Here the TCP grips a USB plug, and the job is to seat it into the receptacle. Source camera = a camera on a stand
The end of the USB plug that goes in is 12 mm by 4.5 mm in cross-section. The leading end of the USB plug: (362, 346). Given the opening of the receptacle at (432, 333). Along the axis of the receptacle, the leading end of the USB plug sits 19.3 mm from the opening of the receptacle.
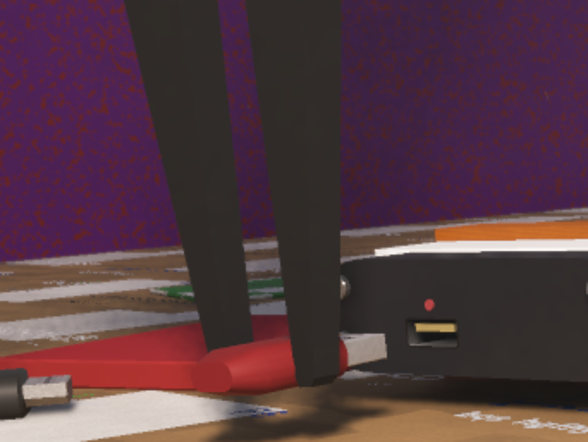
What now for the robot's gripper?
Twist the USB plug 3 degrees clockwise, as seen from its tail end. Then guide it straight in.
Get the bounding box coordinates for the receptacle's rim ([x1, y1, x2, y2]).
[406, 319, 457, 346]
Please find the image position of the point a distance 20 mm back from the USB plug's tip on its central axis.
(285, 362)
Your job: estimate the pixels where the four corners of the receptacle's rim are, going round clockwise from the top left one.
(406, 319), (456, 320), (457, 346), (408, 345)
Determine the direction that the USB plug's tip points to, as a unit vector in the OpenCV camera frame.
[0.61, -0.25, 0.75]
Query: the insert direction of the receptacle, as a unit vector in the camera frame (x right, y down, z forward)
[0.64, -0.23, 0.73]
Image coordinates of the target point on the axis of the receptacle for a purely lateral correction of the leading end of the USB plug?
(361, 345)
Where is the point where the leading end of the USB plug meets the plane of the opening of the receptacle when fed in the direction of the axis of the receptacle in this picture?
(432, 334)
